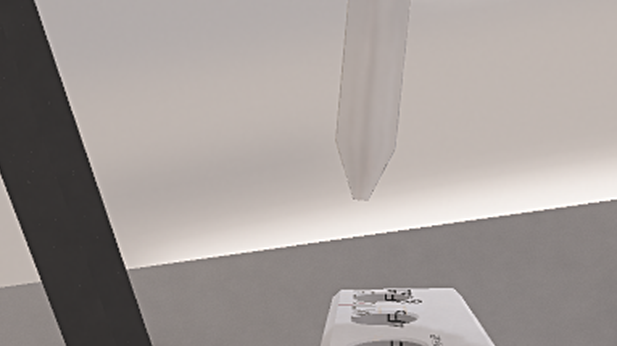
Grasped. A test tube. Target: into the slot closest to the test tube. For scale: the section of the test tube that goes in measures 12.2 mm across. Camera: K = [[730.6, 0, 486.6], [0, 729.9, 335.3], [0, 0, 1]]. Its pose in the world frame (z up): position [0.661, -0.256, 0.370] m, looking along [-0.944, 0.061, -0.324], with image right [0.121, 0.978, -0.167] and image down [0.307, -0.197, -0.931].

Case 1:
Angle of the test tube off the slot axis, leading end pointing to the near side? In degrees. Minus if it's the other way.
+3

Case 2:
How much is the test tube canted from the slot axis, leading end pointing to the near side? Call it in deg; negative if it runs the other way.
+3

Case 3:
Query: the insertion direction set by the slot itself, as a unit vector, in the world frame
[0.08, -0.19, -0.98]

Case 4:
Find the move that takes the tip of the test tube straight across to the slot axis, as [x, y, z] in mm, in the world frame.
[1.0, 4.2, -0.7]

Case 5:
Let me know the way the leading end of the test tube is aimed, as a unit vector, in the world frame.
[0.13, -0.31, -0.94]

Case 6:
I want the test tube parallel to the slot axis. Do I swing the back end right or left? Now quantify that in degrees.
7° left

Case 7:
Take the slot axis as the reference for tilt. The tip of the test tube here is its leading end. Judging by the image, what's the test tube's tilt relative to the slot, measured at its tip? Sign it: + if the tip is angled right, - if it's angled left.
-7°
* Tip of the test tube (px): [360, 200]
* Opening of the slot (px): [384, 317]
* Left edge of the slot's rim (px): [351, 318]
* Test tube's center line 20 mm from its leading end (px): [370, 99]
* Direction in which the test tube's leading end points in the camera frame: [-0.13, 0.98, 0.17]
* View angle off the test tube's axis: 89°
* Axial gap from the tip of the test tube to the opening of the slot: 25 mm
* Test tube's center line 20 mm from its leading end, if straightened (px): [357, 98]
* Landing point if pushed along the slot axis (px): [363, 316]
